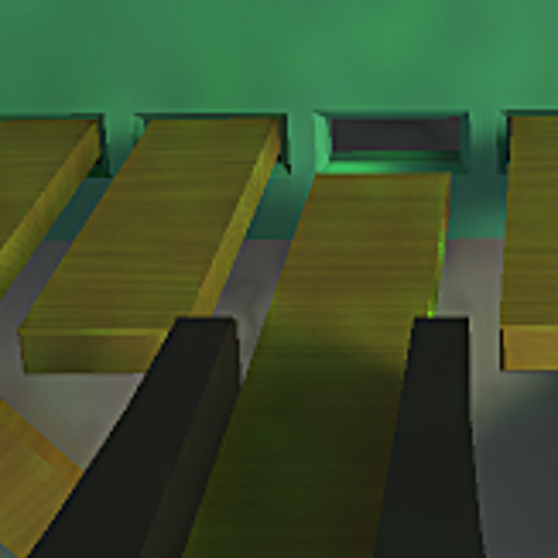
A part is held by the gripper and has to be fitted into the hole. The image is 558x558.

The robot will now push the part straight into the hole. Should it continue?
Not yet. Shift the part 1 mm to the near side. Then push it straight in.
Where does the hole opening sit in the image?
(392, 143)
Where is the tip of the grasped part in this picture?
(383, 190)
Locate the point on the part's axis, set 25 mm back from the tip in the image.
(361, 284)
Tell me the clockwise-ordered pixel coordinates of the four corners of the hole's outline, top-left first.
(324, 121), (459, 120), (460, 165), (327, 166)
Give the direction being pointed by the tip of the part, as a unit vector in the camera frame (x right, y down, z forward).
[0.00, -0.37, 0.93]
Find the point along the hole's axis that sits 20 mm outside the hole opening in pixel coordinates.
(377, 208)
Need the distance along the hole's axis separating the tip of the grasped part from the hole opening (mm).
13 mm
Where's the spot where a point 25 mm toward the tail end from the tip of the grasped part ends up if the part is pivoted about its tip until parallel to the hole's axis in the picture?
(361, 284)
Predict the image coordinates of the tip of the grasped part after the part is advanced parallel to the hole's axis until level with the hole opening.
(393, 150)
